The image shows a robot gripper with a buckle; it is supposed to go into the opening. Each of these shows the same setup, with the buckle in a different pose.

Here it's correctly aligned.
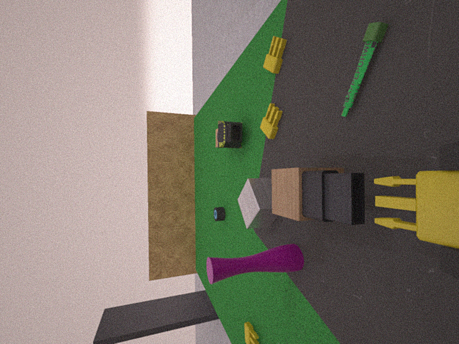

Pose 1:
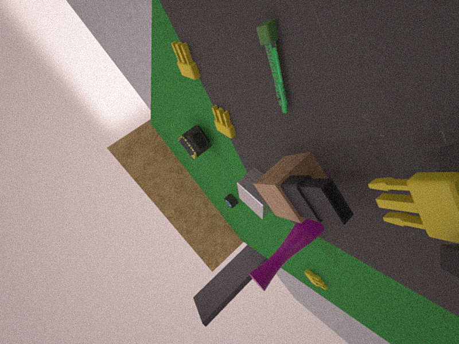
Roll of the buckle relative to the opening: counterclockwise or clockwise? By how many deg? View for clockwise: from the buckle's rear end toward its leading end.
clockwise, 8°
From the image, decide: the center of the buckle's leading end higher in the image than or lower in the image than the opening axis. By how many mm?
higher, 3.4 mm
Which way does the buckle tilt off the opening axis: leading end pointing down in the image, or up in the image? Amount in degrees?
up, 1°
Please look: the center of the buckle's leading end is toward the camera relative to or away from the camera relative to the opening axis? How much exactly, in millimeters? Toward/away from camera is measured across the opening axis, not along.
away, 3.7 mm

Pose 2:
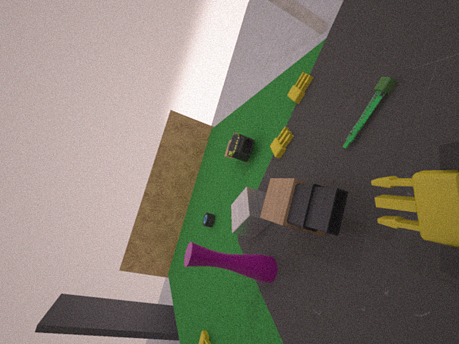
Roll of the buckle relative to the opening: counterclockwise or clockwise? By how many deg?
counterclockwise, 30°
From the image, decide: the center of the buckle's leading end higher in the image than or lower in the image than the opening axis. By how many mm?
higher, 9.2 mm
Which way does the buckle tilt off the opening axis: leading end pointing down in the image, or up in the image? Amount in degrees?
0°
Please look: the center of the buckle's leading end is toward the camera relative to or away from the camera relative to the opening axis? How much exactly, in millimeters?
toward, 3.5 mm

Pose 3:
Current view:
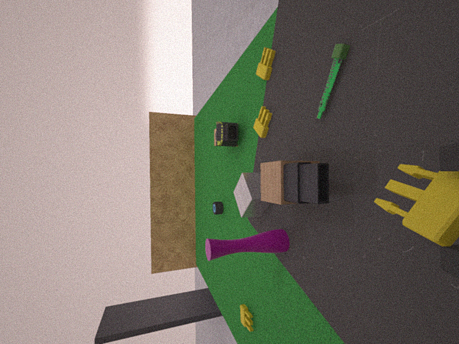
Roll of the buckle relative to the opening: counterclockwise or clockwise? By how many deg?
clockwise, 24°
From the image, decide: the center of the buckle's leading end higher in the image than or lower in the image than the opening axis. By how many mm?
0.0 mm
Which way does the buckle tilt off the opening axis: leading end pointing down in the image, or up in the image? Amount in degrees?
up, 16°
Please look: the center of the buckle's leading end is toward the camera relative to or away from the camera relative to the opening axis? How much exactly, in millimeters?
toward, 0.6 mm

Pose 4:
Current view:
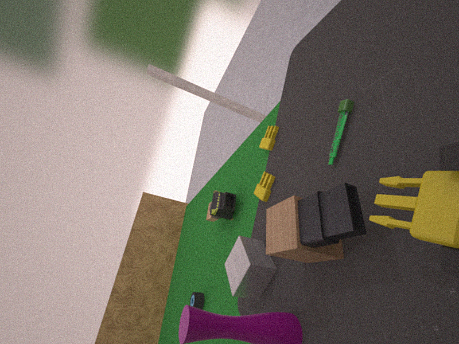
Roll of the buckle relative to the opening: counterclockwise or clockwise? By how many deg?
clockwise, 4°
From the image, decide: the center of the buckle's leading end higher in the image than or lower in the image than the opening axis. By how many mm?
lower, 0.4 mm
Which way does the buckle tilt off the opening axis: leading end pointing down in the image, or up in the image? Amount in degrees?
up, 22°
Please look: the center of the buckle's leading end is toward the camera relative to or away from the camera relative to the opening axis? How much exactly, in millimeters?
toward, 2.0 mm

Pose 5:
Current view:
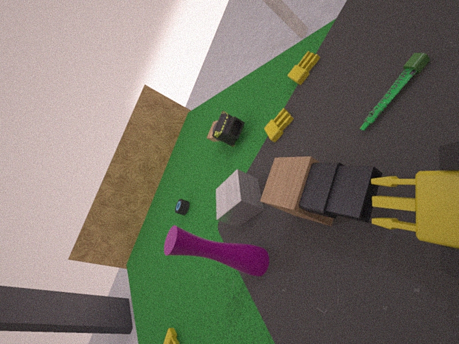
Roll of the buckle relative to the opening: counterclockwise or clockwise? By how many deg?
counterclockwise, 22°
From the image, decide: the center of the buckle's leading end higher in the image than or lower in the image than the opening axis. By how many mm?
lower, 2.8 mm
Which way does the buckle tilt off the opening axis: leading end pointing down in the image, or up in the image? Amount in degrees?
down, 3°
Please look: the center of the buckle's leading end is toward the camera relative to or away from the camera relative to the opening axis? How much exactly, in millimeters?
toward, 4.3 mm

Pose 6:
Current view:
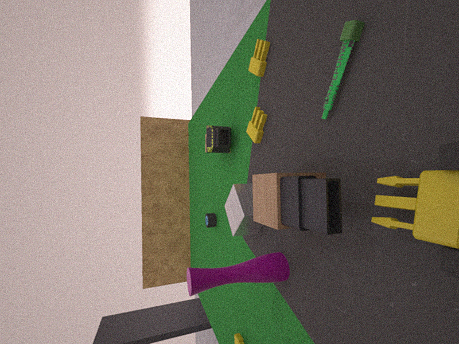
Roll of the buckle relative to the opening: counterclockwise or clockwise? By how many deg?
clockwise, 12°
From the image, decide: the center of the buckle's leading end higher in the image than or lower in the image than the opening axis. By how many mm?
higher, 4.9 mm
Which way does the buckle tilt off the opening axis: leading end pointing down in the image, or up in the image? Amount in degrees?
up, 1°
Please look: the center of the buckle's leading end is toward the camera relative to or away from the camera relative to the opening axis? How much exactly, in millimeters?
away, 18.4 mm

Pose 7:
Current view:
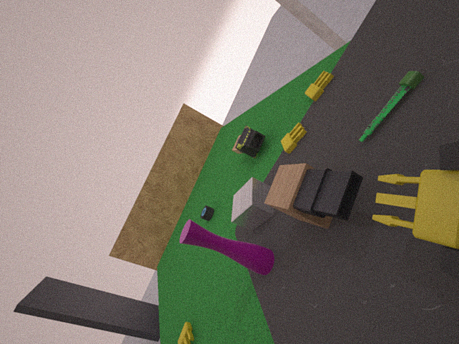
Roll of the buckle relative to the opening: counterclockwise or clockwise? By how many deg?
counterclockwise, 17°
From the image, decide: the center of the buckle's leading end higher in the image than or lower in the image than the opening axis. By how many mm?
higher, 0.3 mm
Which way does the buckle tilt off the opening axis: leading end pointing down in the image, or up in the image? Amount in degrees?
up, 2°
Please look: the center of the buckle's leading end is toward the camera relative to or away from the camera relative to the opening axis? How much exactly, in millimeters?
toward, 3.2 mm
